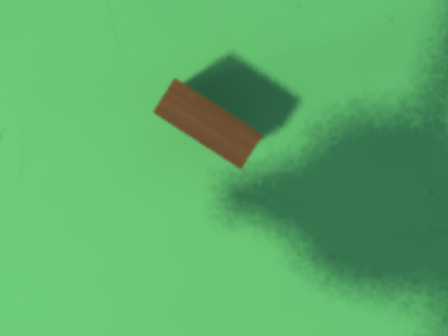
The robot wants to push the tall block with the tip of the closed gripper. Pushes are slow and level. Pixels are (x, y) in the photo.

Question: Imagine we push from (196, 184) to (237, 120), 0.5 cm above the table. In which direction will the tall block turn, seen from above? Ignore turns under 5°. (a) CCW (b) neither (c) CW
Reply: a

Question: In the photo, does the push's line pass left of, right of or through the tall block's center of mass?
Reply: Right of it

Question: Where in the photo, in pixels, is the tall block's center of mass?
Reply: (206, 122)

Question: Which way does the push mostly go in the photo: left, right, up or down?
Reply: up
